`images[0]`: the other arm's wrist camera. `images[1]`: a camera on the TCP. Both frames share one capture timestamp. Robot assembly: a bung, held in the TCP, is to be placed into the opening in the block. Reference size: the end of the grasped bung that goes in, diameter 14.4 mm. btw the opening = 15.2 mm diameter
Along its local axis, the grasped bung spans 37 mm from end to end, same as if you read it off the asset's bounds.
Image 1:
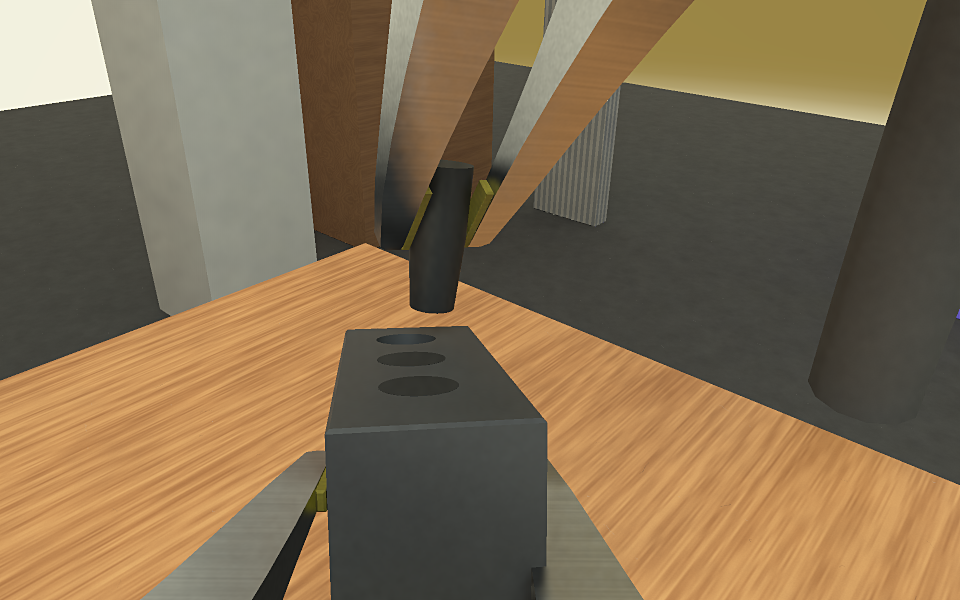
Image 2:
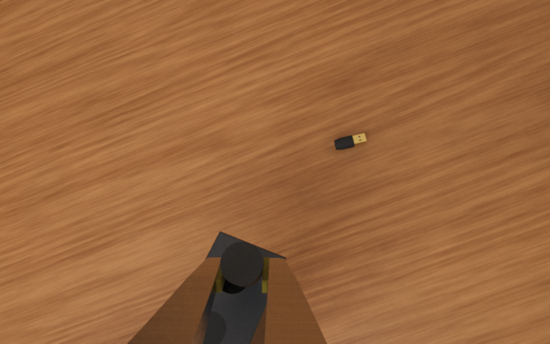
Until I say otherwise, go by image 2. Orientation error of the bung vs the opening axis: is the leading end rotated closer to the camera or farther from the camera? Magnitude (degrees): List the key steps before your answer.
If it were straight, the bung would be seen about 17° from end-on
It's seen about 6° from end-on
Its tail end leans 17 - 6 = 11° closer to the camera, so its leading end points farther from the camera
Answer: 11° farther

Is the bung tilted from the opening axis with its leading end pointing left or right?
right

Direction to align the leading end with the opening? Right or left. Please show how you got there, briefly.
Leading end at (248, 272), opening at (233, 277)
Gap along the axis ≈ 7.9 mm
Pushed straight in, it lands at (249, 277)
Its miss has a component of 15.7 px right
Scale that way ≈ 2.21 px/mm
Offset = 15.7 / 2.21 = 7.1 mm
Answer: left

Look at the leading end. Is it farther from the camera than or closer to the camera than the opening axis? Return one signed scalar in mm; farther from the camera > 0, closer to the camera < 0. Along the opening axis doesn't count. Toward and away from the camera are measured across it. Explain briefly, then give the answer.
Image 2: leading end at (248, 272), opening at (233, 277)
Image 1: leading end at (431, 306), opening at (406, 339)
Let g be the gap along the axis, d the offset away from image 2's camera, and s the offset to the right in image 2
s ≈ 7.1 mm
In image 2 it looks -0.3 mm out along the axis: 0.29 g + 0.95 d - 0.06 s = -0.3
In image 1 it looks 8.3 mm out along the axis: 0.98 g + 0.14 d + 0.12 s = 8.3
Solving: g = 7.9 mm, d = -2.3 mm
Answer: -2.3
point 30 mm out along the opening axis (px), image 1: (403, 221)
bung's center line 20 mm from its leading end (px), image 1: (437, 231)
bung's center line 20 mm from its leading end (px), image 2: (245, 268)
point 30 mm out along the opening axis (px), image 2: (226, 255)
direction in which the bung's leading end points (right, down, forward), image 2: [0.00, 0.31, 0.95]
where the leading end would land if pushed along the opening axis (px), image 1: (432, 336)

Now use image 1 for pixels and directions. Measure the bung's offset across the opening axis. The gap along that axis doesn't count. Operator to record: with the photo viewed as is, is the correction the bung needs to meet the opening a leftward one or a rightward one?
Leftward
